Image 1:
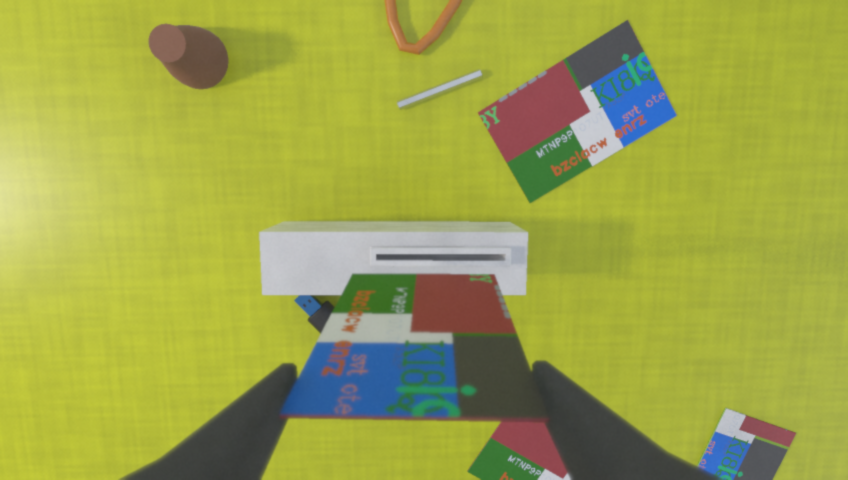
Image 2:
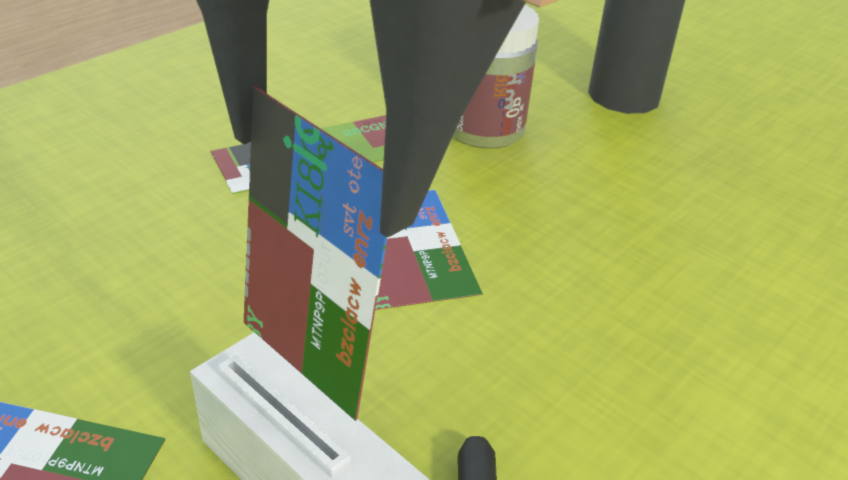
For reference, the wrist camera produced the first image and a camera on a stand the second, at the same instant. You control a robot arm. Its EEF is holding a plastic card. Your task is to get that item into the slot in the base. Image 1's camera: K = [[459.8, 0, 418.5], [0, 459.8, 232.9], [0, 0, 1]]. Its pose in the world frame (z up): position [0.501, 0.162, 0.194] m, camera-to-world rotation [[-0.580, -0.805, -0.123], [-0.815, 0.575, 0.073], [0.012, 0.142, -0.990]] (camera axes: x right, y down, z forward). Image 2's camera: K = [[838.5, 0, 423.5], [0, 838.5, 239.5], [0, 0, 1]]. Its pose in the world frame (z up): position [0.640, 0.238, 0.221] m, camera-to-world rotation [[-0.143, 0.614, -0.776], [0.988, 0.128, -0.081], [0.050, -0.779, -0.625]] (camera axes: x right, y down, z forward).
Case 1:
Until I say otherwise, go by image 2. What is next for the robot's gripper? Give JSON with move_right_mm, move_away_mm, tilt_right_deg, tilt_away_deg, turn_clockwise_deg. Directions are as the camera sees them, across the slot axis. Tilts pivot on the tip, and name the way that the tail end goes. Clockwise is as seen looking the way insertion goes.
{"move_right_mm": -6.3, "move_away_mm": 5.5, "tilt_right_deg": -7, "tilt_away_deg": -2, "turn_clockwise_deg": 0}
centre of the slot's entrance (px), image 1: (440, 257)
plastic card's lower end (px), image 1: (423, 274)
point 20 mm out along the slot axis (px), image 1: (443, 267)
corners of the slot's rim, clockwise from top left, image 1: (375, 253), (505, 254), (505, 260), (375, 260)
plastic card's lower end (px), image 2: (297, 369)
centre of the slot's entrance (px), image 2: (280, 408)
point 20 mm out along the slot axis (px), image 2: (277, 367)
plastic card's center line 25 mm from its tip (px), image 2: (303, 309)
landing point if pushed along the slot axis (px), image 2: (300, 418)
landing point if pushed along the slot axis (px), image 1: (422, 261)
